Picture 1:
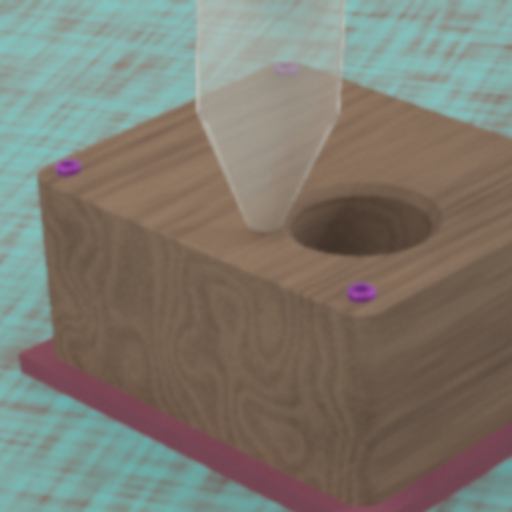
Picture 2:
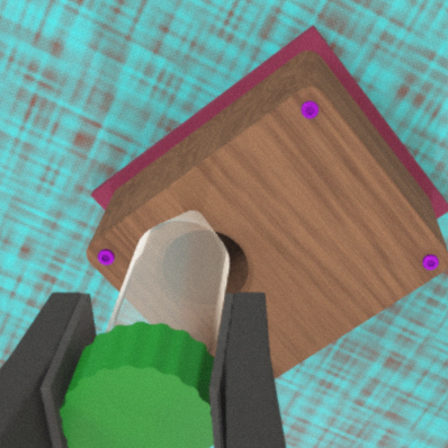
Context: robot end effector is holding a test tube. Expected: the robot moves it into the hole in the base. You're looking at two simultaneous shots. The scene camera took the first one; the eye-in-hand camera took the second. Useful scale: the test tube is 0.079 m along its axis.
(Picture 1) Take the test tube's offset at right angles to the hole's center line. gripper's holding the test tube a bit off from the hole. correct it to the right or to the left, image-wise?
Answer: to the right

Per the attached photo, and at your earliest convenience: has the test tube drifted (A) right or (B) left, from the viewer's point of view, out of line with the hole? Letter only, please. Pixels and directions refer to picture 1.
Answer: B

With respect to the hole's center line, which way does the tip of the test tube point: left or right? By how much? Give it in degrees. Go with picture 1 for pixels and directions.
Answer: left, 4 degrees

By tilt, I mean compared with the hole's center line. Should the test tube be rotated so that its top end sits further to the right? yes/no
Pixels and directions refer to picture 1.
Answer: no

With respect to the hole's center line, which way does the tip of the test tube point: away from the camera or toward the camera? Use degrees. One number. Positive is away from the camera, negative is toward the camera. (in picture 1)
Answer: 1

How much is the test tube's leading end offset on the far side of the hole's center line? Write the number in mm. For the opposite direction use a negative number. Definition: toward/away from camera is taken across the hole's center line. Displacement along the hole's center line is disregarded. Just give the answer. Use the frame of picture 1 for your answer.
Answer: -4.8

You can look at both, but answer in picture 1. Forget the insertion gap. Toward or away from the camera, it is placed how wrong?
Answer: Too much toward the camera
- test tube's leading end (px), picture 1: x=264, y=223
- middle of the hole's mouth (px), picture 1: x=361, y=218
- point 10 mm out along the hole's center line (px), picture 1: x=360, y=164
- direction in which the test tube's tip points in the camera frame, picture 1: [-0.03, 0.80, 0.60]
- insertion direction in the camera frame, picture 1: [0.03, 0.81, 0.59]
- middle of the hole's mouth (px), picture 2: x=205, y=271
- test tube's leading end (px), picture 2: x=193, y=219
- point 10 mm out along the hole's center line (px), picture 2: x=201, y=289
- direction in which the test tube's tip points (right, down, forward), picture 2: [0.00, -0.47, 0.88]
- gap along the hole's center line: 1.9 mm
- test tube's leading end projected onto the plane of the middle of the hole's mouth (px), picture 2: x=194, y=216
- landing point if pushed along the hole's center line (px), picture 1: x=264, y=233

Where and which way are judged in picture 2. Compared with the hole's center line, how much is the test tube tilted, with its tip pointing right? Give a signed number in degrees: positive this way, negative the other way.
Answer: 1
